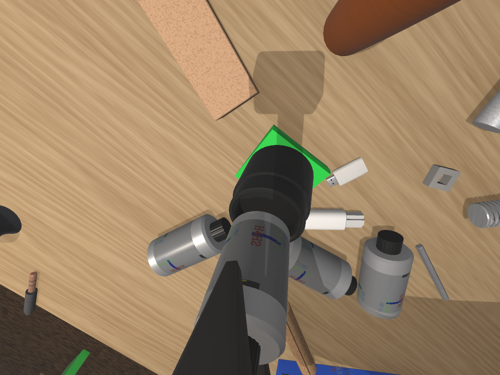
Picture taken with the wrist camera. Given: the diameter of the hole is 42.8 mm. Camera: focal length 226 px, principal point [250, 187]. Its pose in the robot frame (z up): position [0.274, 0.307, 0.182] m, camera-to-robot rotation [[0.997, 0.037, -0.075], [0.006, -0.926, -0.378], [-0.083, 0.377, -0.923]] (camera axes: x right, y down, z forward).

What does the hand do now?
Swing the gripped bottle's tail end 4° left and 8° away from the camera, pivoting on its leading end. Shift the gripped bottle 3.3 mm toward the camera. Then push it straight in.
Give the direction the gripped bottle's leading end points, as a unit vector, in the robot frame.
[0.10, 0.15, -0.98]
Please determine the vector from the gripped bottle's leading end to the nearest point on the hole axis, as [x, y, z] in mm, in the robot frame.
[1.2, 2.9, 1.1]
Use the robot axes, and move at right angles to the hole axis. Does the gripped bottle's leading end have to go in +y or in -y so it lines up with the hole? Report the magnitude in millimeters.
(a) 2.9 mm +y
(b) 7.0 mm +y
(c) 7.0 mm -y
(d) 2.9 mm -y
a
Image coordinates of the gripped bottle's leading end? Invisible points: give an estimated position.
[260, 232]
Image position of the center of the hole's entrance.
[265, 219]
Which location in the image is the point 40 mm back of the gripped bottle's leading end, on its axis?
[248, 291]
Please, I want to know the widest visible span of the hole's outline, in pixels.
68 px
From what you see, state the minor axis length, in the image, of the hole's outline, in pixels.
47 px
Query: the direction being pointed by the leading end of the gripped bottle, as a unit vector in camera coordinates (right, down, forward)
[0.18, -0.51, 0.84]
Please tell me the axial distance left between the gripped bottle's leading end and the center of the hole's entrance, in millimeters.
9.1 mm
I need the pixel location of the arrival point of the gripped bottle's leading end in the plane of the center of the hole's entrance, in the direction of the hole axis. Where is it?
[263, 222]
